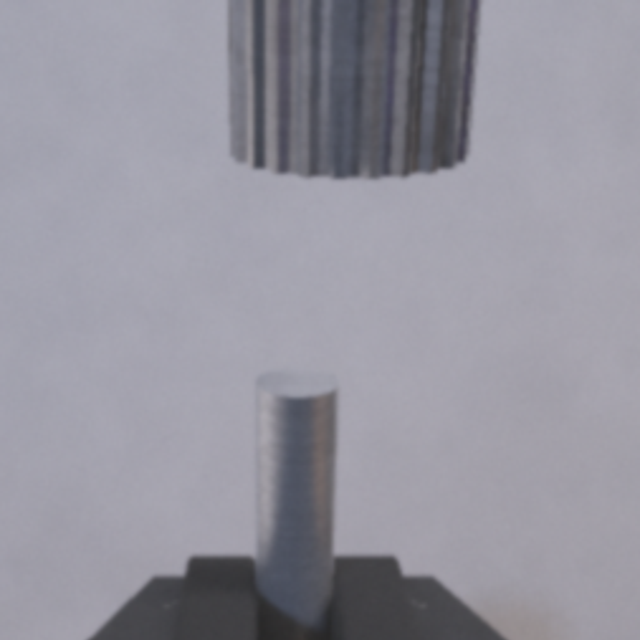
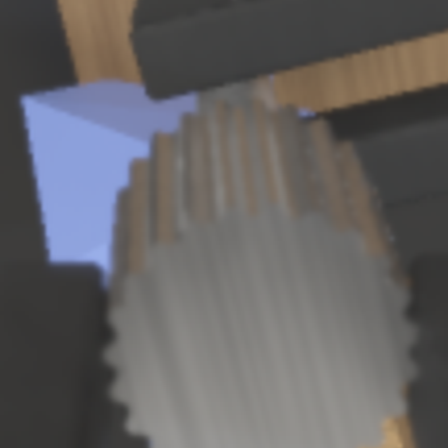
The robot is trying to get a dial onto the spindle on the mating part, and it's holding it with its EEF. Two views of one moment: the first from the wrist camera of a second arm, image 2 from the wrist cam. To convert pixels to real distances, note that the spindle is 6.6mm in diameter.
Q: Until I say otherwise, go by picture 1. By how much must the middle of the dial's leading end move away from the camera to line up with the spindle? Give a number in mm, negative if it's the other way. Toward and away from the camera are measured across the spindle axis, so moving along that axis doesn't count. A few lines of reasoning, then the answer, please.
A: Picture 1: leading end at (348, 153), spindle at (297, 381)
Picture 2: leading end at (245, 227), spindle at (242, 195)
Let g be the gap along the axis, d the offset away from picture 1's camera, and s the offset to the right in picture 1
s ≈ 3.4 mm
In picture 1 it looks 15.8 mm out along the axis: 0.94 g + 0.34 d - 0.01 s = 15.8
In picture 2 it looks 0.1 mm across the axis (right is positive): -0.99 d - 0.16 s = 0.1
Solving: g = 17.1 mm, d = -0.7 mm
Final answer: 0.7
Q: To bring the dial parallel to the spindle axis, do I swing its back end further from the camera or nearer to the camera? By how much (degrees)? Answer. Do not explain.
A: further, 1 deg
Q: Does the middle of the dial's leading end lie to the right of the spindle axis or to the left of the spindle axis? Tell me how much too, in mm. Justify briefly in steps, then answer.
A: Leading end at (348, 153), spindle at (297, 381)
Gap along the axis ≈ 17.1 mm
Pushed straight on, it lands at (341, 385)
Its miss has a component of 44.0 px to the right
Scale that way ≈ 12.81 px/mm
Offset = 44.0 / 12.81 = 3.4 mm
Final answer: right, 3.4 mm
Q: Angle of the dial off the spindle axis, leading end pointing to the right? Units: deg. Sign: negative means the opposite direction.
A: 0
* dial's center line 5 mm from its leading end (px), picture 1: (351, 76)
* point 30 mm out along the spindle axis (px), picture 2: (252, 358)
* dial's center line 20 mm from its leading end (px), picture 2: (261, 348)
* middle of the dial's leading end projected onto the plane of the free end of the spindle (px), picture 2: (240, 148)
